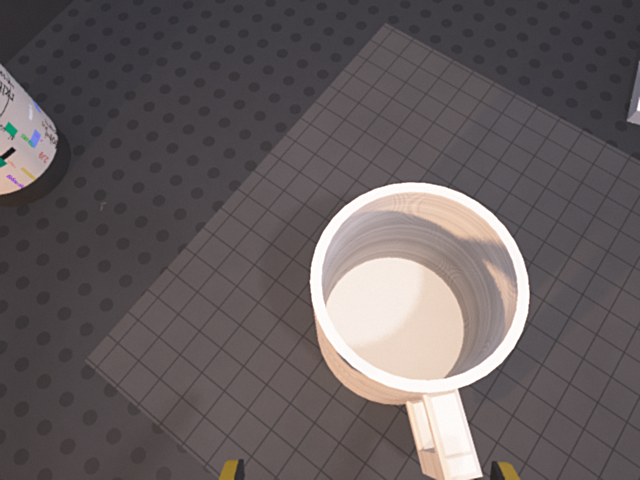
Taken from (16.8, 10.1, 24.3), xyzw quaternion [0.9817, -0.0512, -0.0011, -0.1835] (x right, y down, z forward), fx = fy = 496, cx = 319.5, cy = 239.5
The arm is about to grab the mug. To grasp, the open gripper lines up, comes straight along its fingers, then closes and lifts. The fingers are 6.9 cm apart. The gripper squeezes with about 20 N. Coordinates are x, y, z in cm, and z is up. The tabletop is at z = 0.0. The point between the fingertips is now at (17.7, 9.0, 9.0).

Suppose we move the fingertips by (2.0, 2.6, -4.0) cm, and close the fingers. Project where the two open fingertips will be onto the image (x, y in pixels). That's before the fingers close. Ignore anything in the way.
(312, 378) and (496, 379)

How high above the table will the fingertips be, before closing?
5.0 cm

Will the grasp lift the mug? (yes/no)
yes

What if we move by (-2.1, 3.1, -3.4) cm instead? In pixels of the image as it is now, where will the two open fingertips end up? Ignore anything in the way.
(197, 374) and (385, 375)

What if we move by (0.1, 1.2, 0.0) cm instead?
(247, 422) and (485, 423)

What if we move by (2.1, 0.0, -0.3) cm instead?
(317, 458) and (558, 460)

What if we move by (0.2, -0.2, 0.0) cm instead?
(250, 475) and (498, 477)

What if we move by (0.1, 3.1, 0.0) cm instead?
(243, 355) and (471, 356)
